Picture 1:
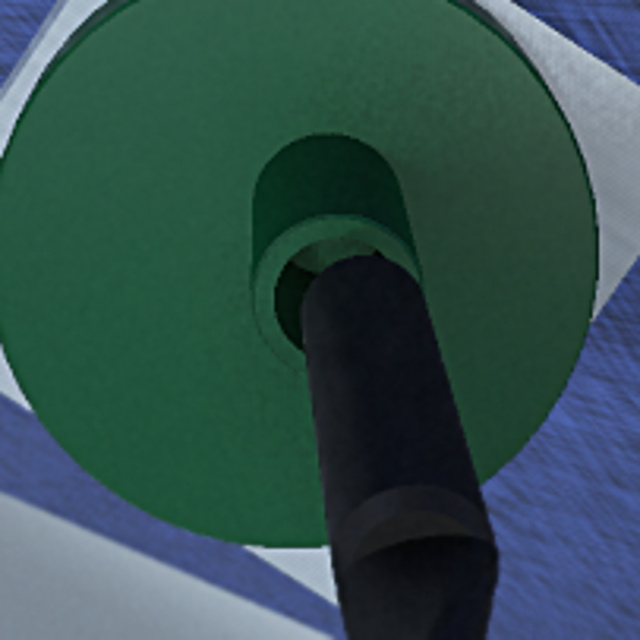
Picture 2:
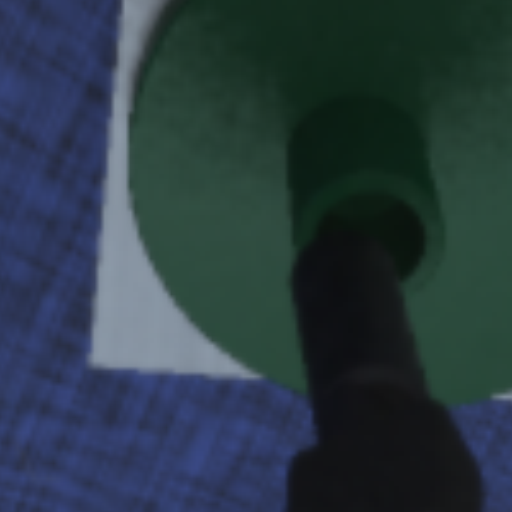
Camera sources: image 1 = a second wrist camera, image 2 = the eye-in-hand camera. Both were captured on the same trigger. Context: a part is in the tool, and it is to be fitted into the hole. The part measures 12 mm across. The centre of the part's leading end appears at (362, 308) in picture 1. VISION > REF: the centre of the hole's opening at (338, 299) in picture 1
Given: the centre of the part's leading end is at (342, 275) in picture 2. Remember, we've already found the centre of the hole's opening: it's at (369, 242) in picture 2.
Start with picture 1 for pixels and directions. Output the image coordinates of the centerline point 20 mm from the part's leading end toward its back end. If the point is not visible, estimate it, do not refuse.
(387, 429)
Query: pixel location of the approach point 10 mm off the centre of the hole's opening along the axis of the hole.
(343, 346)
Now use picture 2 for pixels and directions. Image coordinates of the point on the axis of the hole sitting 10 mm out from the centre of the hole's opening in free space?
(375, 280)
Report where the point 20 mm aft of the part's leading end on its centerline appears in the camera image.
(358, 349)
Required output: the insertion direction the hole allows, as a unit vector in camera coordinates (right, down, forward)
[-0.09, -0.60, 0.79]
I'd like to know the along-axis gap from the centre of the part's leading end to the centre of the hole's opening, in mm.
8.9
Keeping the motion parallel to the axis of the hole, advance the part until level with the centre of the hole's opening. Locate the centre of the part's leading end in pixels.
(337, 242)
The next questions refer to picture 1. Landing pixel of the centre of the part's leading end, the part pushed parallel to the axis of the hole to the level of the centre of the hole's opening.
(356, 268)
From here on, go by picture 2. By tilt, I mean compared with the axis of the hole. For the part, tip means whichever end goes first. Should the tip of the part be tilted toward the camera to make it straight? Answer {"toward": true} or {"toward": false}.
{"toward": true}
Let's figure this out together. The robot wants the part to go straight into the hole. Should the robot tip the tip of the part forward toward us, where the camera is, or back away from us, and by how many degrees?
Forward toward us, 3 degrees.
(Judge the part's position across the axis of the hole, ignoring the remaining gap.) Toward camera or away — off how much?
0.7 mm toward the camera.
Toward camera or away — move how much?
0.7 mm away from the camera.
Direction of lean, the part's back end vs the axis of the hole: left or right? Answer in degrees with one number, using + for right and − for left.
2
